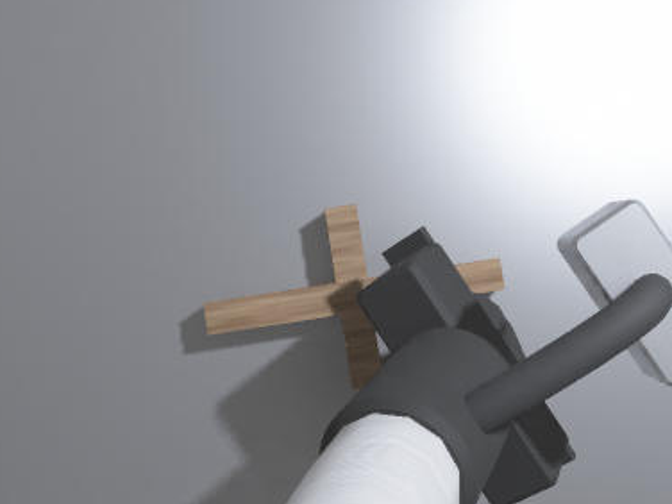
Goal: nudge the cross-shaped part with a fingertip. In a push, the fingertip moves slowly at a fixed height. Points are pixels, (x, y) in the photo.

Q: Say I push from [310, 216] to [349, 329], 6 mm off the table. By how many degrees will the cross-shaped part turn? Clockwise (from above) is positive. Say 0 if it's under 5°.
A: -27
